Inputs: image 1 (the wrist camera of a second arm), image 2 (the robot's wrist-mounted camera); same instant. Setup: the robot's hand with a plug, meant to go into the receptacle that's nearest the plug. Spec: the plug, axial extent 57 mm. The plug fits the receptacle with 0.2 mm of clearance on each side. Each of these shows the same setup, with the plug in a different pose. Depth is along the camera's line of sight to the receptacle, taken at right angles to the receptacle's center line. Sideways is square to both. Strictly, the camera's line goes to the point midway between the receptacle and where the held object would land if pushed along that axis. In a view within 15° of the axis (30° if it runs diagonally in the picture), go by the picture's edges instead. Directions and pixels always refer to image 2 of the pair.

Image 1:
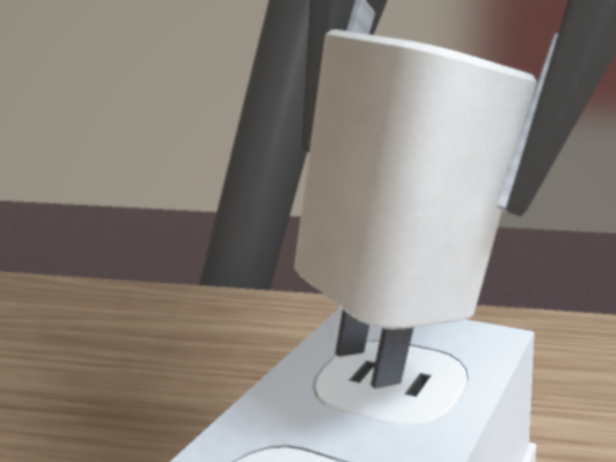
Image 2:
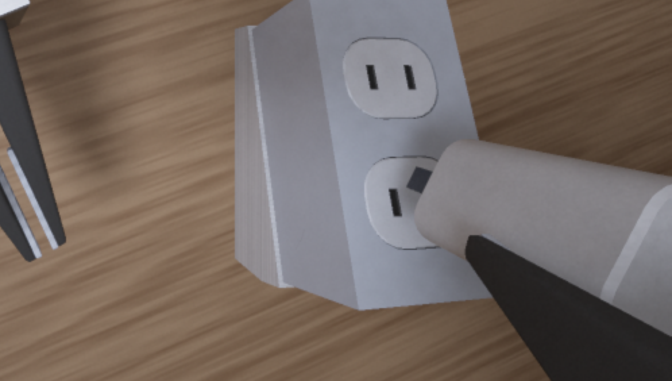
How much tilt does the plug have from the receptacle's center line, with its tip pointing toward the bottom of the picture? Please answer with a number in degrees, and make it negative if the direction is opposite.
-15
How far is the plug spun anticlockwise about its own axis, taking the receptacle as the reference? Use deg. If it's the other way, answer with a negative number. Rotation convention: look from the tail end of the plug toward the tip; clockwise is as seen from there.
-26
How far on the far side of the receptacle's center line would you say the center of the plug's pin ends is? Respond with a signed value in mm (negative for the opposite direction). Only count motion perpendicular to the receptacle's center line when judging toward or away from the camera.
2.6
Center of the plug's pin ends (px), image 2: (434, 187)

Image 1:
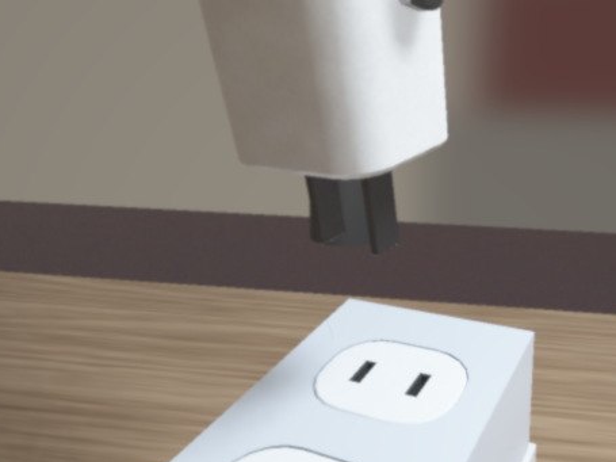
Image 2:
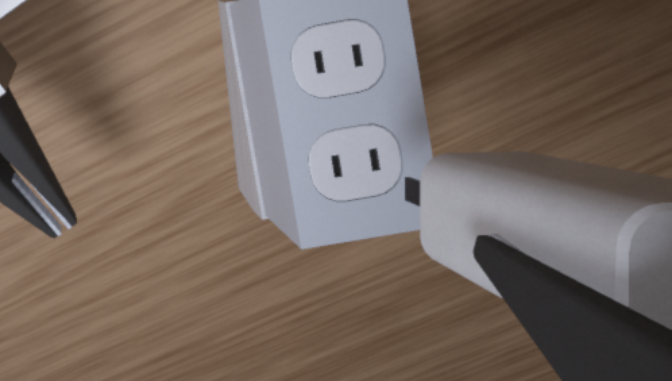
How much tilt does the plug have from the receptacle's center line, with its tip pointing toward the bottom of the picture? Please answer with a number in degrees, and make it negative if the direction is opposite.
1
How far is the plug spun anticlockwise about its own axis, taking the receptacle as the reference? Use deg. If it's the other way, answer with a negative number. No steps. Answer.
-9
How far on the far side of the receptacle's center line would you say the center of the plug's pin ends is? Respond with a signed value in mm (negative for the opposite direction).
4.6
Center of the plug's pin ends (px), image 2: (430, 187)
